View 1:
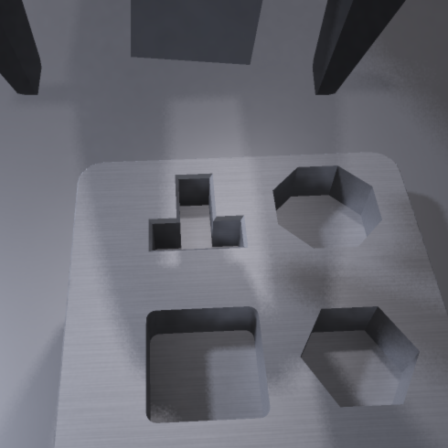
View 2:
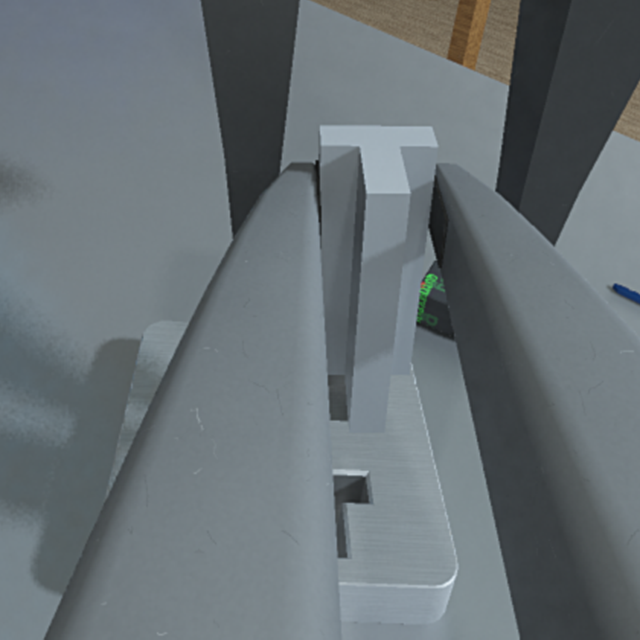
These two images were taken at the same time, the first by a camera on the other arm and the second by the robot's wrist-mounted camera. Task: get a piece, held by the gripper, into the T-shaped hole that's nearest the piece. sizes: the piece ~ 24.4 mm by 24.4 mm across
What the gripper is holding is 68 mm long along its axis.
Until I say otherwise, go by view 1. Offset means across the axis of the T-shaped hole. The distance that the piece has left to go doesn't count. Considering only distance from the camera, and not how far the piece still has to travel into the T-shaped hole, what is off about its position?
It is too far from the camera
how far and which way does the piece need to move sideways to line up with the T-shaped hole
1.1 mm right
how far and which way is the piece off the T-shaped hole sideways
1.1 mm left
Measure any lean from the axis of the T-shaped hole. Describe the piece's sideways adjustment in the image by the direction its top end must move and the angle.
Left, 6°
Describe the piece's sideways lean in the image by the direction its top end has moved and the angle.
Right, 6°
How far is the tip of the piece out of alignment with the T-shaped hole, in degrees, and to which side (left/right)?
6 degrees, left
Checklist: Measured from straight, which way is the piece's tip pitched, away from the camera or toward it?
The tip is pitched 5° toward the camera.
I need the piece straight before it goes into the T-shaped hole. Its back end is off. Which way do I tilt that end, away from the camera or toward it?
Toward the camera.
